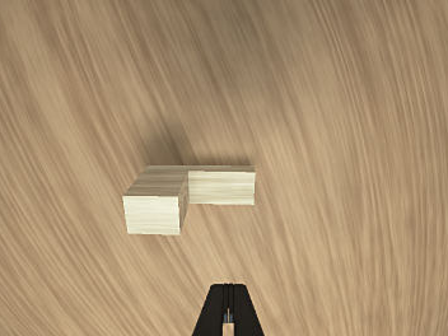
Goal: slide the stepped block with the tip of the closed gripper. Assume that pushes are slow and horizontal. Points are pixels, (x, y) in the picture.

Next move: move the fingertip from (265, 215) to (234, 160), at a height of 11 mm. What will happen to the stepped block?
It slides, and turns counterclockwise by about 40° (seen from above).
